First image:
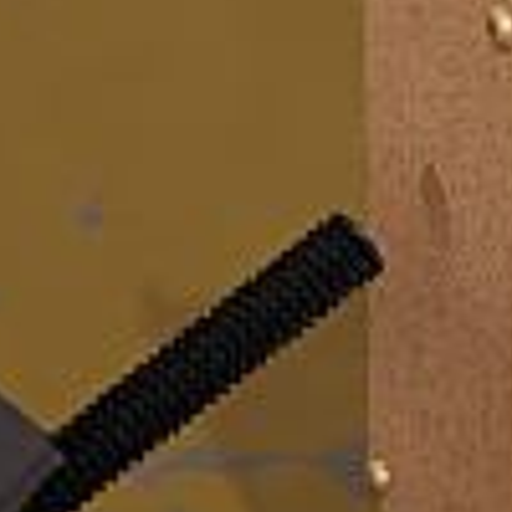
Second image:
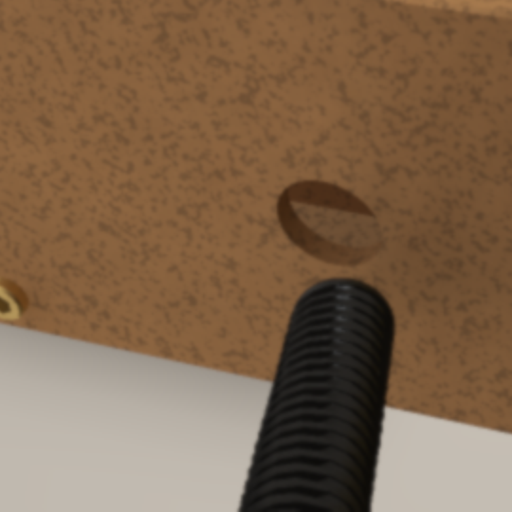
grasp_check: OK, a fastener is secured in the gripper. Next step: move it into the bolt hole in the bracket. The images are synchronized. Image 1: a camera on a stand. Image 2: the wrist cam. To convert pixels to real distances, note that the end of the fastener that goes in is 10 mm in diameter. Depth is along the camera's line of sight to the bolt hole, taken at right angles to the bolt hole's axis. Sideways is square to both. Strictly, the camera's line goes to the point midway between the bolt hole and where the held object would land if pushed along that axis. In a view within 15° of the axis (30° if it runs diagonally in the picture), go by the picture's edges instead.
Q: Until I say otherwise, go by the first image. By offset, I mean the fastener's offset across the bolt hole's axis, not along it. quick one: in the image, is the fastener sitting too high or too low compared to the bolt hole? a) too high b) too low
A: b

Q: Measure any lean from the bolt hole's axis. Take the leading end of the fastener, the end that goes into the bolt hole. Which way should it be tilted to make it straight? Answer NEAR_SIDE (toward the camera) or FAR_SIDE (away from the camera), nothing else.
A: NEAR_SIDE

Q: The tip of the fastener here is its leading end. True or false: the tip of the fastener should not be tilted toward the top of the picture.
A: True

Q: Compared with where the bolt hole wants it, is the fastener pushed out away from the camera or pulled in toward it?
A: Pushed out

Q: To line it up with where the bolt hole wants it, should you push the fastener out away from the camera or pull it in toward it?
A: Pull in

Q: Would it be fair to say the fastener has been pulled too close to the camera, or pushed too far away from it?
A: pushed
